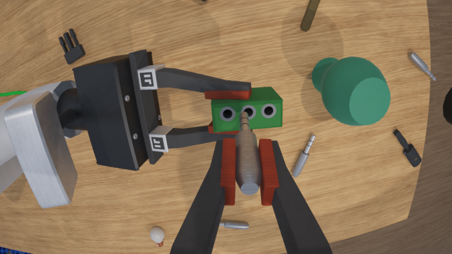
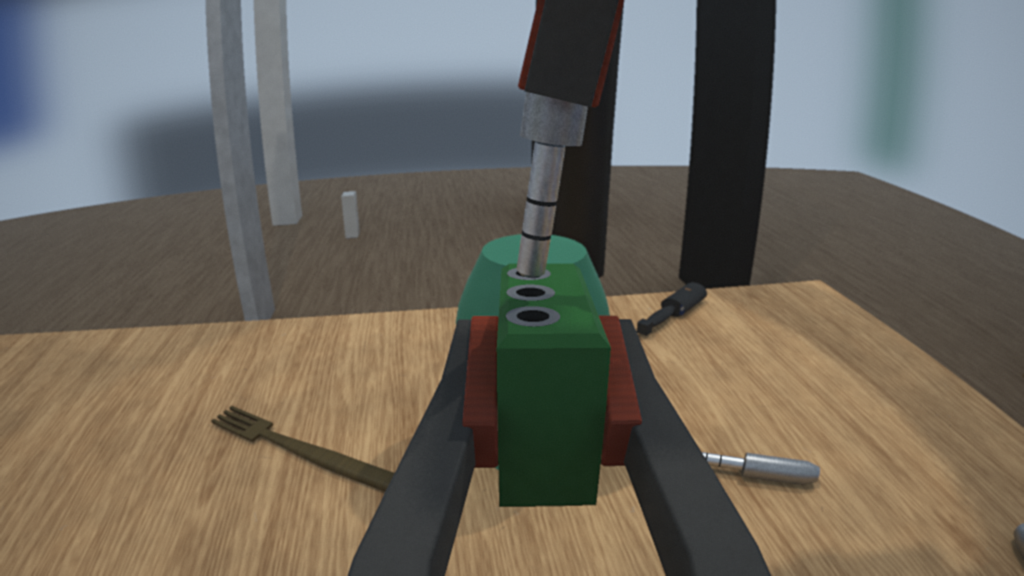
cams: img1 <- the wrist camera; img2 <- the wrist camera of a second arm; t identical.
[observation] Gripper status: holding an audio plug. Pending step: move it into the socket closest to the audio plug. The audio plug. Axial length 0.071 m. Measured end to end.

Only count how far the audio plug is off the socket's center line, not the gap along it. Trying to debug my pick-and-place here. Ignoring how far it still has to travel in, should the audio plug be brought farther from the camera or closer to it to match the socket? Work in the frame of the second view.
Farther

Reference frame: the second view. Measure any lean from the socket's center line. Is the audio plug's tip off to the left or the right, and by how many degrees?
The left, 8°

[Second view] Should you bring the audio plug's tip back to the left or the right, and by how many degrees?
The right, 8°

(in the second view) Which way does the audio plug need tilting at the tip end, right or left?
Right

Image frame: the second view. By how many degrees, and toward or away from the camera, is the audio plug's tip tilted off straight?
4 degrees, away from the camera.
